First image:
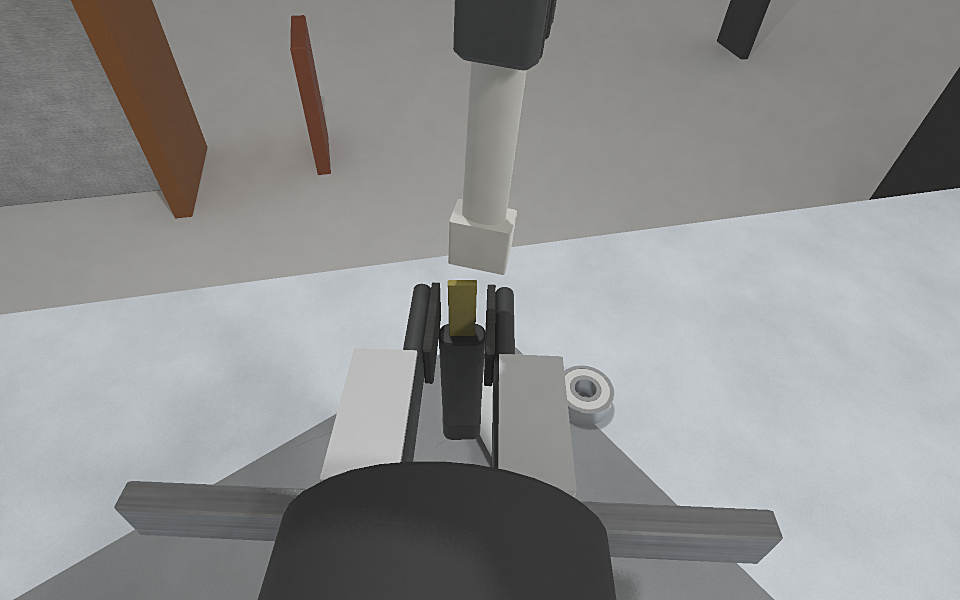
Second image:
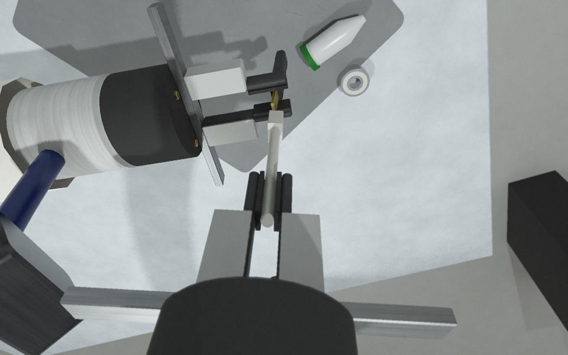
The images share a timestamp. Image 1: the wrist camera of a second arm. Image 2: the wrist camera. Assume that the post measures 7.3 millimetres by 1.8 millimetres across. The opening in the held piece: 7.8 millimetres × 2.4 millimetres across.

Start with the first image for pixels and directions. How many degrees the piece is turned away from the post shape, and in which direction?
14.1° clockwise
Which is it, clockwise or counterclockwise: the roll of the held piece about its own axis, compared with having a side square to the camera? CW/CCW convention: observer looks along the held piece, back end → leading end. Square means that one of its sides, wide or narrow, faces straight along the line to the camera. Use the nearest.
Clockwise
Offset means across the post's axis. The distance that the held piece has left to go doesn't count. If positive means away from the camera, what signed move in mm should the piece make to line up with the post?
-1.5 mm
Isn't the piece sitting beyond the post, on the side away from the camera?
Yes
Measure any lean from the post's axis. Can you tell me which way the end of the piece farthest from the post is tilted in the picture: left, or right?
Right
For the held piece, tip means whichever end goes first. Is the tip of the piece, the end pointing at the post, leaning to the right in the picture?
No
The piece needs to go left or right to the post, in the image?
Left
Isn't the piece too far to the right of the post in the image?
Yes
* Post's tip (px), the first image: [462, 282]
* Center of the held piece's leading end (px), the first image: [479, 258]
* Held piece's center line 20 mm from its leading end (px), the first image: [486, 190]
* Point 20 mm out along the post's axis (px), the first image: [462, 222]
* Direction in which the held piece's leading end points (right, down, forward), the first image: [-0.06, 0.65, 0.76]
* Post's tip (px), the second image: [273, 108]
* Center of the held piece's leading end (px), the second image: [276, 120]
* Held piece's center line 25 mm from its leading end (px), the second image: [273, 146]
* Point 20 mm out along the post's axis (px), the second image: [270, 126]
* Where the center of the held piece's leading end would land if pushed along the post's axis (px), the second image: [277, 114]
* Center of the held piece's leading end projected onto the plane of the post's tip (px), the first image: [478, 278]
